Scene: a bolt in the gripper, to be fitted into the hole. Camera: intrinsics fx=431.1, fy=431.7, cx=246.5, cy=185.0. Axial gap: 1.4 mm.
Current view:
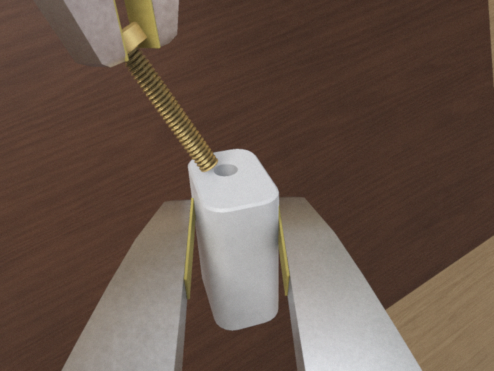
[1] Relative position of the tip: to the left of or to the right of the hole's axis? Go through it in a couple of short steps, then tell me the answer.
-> Tip at [209, 165], hole at [225, 170]
Gap along the axis ≈ 1.4 mm
Pushed straight in, it lands at [210, 170]
Its miss has a component of 15.5 px left
Scale that way ≈ 3.56 px/mm
Offset = 15.5 / 3.56 = 4.4 mm
=> left
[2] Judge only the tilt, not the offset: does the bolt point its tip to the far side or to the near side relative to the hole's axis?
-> near side
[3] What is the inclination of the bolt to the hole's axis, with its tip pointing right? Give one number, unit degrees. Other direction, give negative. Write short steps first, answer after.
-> Tip at [209, 165]
30 mm back along its center line: [144, 73]
If it were straight, that would be at [199, 58]
The difference has a component of 57.6 px left
At about 4.1 px/mm, that's 57.6 / 4.1 = 14.0 mm
Its back end leans asin(14.0 / 30) = 28° that way, so its tip points right
=> +28
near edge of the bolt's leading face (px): [209, 170]
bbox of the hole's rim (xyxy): [213, 164, 237, 176]
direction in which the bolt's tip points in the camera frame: [0.51, 0.75, 0.43]
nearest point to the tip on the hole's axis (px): [225, 165]
